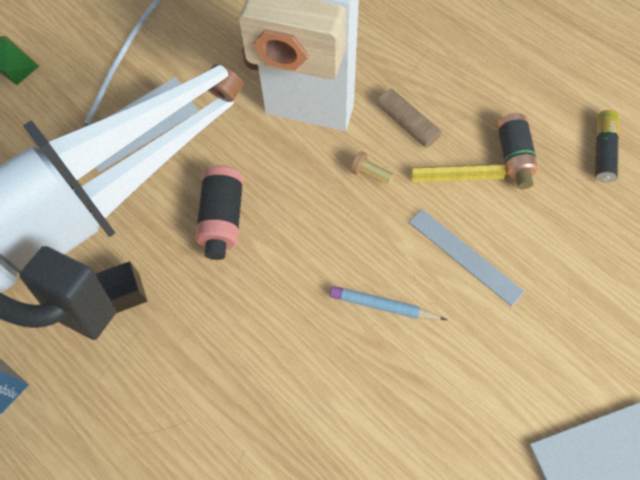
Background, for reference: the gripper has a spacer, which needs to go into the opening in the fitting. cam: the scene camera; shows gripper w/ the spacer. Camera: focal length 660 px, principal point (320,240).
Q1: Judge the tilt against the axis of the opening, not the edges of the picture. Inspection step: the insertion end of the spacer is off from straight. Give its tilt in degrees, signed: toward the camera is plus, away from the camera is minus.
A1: 15°
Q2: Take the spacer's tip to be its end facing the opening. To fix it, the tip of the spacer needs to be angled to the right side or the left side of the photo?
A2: It needs to be angled to the left side.
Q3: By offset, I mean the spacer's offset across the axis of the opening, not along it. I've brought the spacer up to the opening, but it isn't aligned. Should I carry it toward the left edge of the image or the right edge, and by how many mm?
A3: The right edge, 28.5 mm
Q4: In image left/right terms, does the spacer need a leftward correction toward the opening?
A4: No
